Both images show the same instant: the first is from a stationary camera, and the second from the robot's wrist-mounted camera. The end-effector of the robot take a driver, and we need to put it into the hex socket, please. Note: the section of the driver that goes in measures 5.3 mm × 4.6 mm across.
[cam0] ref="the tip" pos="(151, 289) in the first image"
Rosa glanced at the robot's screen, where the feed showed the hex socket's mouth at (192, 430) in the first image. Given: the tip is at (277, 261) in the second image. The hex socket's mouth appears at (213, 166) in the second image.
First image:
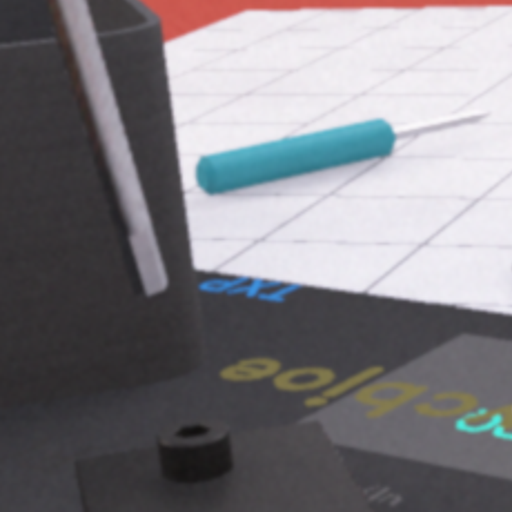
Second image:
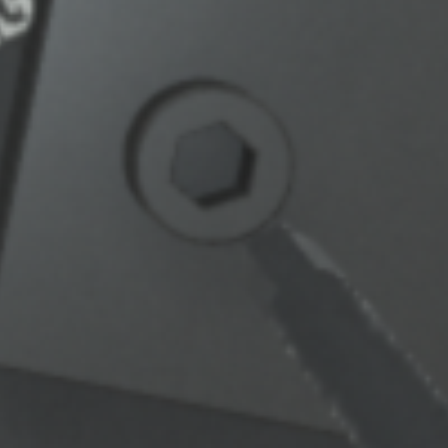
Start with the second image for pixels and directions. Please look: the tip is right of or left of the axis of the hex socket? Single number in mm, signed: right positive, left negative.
0.9
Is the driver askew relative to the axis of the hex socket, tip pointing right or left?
left
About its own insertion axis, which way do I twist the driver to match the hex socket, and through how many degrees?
Clockwise, through 10 degrees.
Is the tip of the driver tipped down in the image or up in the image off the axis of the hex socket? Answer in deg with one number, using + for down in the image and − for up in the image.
-9
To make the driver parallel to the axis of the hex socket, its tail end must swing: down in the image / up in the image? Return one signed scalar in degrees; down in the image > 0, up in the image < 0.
-9
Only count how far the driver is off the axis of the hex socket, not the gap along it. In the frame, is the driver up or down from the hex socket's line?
It's down from the line in the frame.
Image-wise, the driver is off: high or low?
Low
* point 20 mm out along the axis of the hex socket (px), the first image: (174, 307)
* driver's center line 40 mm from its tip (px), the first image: (73, 28)
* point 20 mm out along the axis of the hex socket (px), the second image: (254, 200)
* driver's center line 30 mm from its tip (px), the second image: (402, 425)
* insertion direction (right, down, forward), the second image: [0.09, -0.06, 0.99]
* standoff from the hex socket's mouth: 23.6 mm
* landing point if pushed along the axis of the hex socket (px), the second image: (226, 215)
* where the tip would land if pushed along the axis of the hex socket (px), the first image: (172, 437)
